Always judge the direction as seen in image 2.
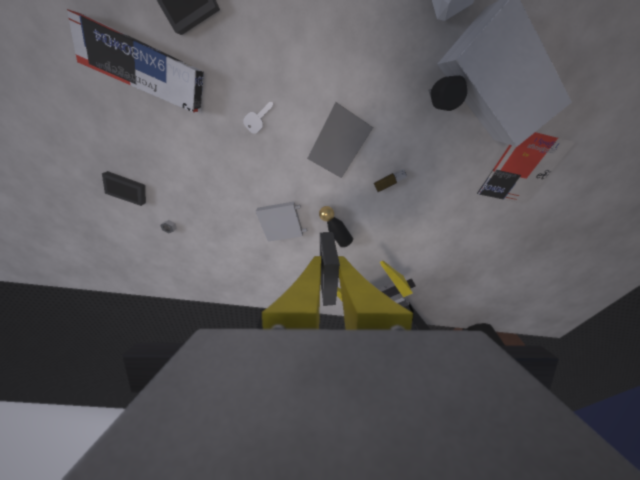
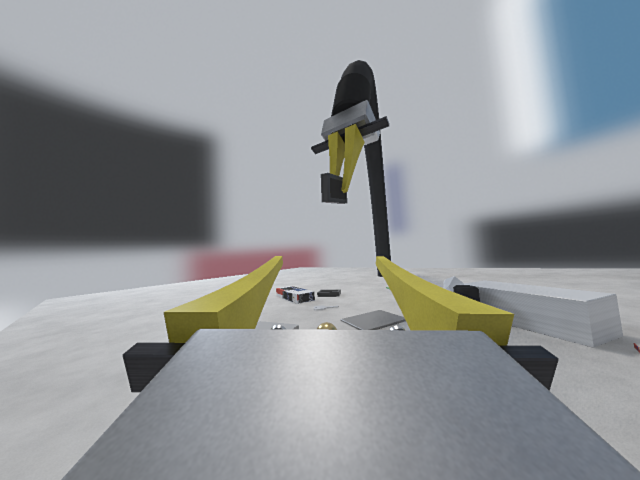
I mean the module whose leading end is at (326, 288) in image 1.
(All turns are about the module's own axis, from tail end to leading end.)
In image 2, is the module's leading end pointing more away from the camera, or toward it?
toward
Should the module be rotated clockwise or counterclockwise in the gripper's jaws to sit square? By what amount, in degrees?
6.3 degrees counterclockwise
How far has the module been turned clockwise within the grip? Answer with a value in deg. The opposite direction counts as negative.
+6.3
